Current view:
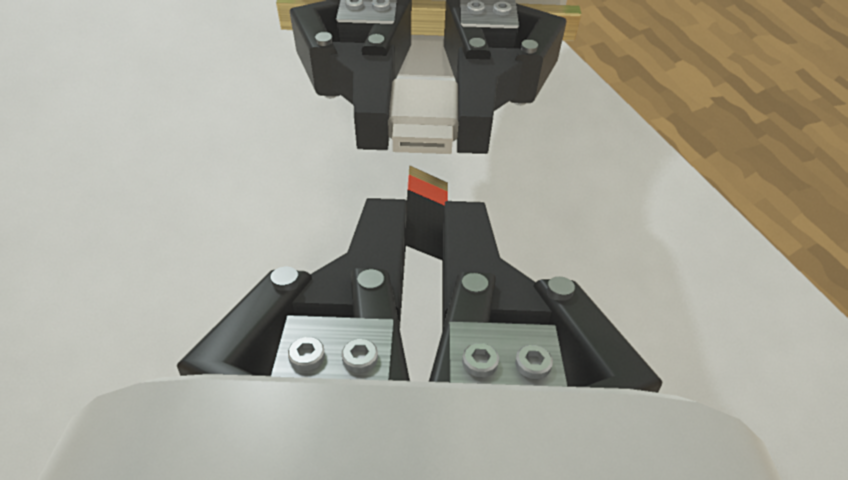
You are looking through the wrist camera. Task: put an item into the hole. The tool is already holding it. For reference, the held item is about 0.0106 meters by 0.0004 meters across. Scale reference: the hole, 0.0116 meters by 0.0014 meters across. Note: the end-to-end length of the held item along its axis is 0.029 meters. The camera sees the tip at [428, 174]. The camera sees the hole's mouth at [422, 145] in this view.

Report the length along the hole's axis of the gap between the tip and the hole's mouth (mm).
12.0 mm
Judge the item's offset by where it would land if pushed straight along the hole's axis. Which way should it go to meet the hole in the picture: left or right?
Left
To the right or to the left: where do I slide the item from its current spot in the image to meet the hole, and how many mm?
To the left, 1.9 mm
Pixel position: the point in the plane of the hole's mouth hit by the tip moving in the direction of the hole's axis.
[429, 141]
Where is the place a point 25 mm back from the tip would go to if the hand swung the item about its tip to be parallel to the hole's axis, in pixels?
[425, 254]
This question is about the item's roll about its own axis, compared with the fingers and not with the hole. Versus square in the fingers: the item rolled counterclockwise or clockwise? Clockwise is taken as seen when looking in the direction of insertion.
clockwise
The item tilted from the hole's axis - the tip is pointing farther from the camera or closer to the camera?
farther
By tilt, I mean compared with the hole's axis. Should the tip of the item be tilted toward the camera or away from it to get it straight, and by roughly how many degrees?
Toward the camera, 10°
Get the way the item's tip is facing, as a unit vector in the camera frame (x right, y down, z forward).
[0.02, -0.65, 0.76]
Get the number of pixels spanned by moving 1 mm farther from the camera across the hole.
2.9
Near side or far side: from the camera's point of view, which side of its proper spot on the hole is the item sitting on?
Near side
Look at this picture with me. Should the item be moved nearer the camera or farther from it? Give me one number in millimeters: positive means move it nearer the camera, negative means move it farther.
-1.5 mm
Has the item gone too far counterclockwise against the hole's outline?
No
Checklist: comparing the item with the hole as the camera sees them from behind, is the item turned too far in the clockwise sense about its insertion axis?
Yes
